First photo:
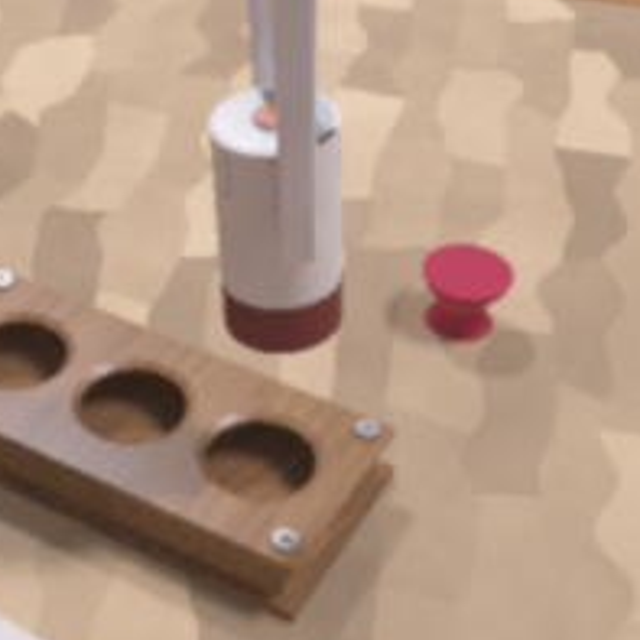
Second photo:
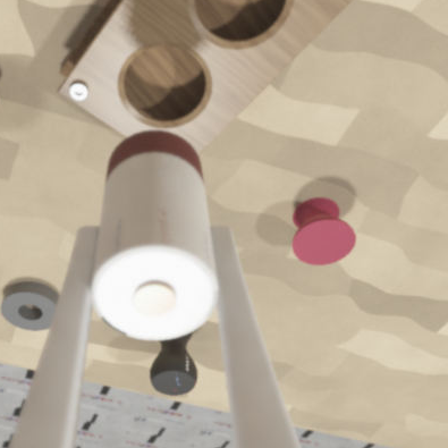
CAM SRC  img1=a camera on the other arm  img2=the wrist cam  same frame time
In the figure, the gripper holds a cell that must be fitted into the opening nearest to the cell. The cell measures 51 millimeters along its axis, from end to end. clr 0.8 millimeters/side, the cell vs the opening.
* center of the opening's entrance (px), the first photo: (260, 455)
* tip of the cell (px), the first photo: (282, 317)
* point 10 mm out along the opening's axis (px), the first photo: (262, 425)
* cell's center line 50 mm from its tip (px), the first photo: (274, 118)
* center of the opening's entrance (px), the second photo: (164, 87)
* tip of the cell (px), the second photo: (154, 172)
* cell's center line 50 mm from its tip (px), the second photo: (154, 297)
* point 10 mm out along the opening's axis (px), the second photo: (164, 102)
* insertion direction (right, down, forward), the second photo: [0.03, -0.67, 0.75]
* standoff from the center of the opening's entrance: 44.8 mm
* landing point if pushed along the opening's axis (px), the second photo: (158, 93)
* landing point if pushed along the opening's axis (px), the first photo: (271, 460)
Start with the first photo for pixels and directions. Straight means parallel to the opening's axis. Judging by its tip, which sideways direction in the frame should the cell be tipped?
Left
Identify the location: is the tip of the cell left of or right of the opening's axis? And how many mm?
right, 2.6 mm
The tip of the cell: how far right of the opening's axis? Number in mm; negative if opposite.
2.6
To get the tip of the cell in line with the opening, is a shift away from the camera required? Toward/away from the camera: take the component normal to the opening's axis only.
yes
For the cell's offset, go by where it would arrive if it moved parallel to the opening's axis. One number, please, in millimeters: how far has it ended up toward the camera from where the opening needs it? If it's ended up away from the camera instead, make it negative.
+1.5 mm
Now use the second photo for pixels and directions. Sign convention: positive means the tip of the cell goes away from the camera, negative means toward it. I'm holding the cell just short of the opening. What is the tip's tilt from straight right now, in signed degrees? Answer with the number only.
5
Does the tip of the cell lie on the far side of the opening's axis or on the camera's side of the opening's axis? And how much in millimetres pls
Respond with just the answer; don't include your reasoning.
far side, 2.3 mm
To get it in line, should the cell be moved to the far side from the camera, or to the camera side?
To the camera side, 2.3 mm.
